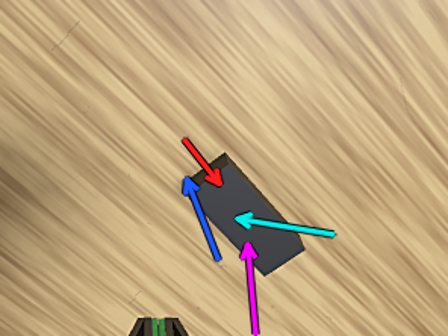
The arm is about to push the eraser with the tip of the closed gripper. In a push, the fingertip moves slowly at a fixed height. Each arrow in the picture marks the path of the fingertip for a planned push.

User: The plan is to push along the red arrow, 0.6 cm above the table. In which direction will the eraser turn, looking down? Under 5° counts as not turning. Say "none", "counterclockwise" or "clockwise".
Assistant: none
